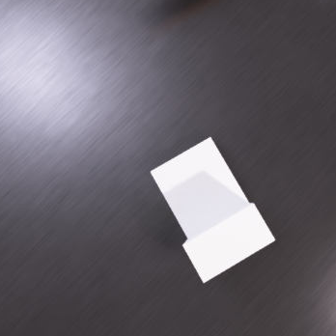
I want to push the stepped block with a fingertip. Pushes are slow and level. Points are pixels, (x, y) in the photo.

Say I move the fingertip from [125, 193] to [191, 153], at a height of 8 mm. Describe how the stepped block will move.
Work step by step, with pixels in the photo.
In the photo, it goes mostly right.
The center of mass is at [217, 219].
The push's line passes above the center of mass.
Pushing right, above the center of mass, turns it clockwise.
Answer: It slides, and turns clockwise by about 30° (seen from above).
